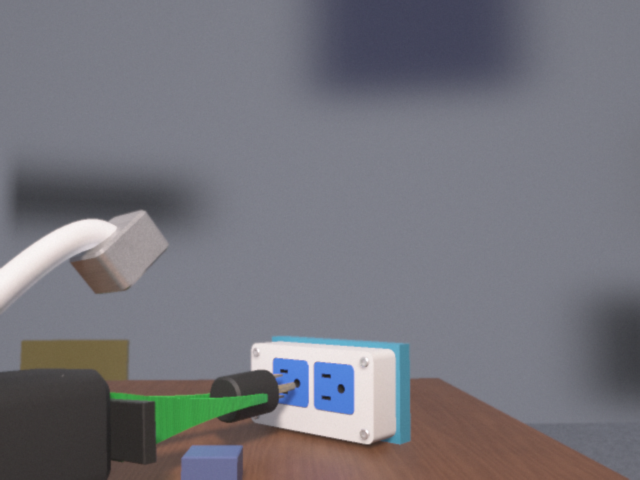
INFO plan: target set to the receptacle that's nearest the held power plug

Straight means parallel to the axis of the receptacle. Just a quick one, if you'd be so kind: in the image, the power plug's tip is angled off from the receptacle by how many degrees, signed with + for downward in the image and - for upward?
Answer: -2.6°

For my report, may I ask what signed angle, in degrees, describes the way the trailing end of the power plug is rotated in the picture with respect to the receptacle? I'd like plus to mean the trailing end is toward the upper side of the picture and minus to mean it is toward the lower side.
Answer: -2.6°

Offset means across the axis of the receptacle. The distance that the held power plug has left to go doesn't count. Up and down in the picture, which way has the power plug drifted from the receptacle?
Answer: Down
